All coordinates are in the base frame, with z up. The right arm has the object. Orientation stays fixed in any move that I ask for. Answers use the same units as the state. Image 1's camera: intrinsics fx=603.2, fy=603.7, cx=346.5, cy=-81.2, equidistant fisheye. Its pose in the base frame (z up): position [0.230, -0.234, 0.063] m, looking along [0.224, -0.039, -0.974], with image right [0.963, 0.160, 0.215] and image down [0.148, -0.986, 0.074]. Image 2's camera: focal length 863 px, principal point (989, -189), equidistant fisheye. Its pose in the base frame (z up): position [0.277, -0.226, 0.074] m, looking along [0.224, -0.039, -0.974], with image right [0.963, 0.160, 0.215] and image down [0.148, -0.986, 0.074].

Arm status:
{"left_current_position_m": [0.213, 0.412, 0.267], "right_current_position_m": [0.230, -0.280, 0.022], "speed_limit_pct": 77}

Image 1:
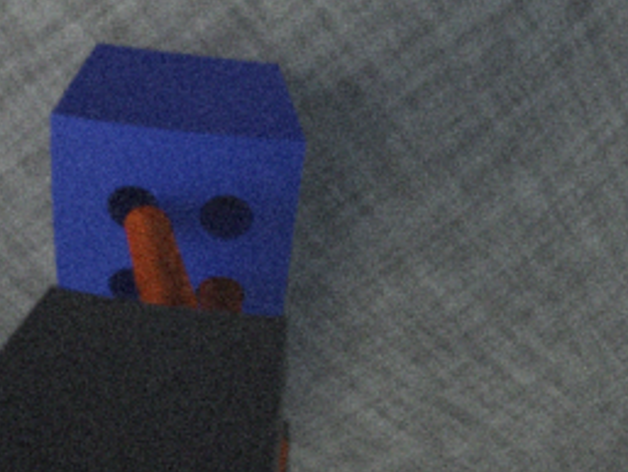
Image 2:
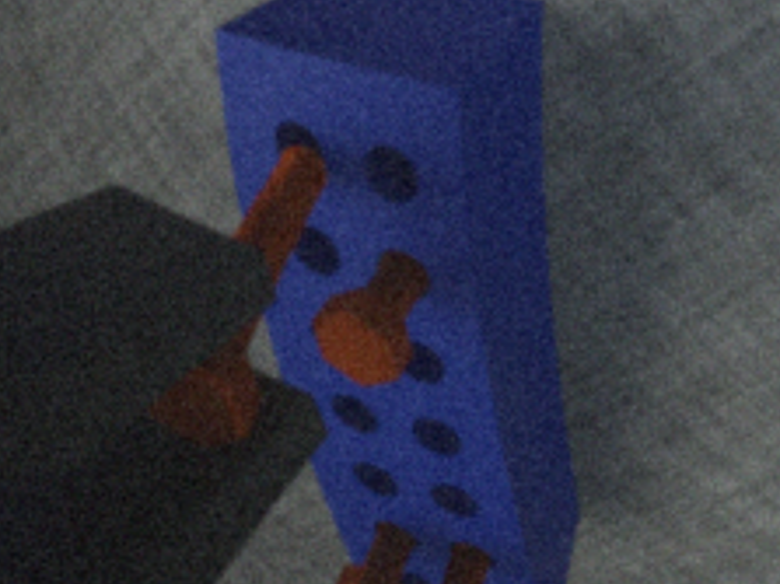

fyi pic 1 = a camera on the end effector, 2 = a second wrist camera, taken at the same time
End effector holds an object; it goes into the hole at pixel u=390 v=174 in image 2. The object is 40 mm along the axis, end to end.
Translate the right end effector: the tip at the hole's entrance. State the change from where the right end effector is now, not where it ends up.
[0.010, 0.001, -0.002]
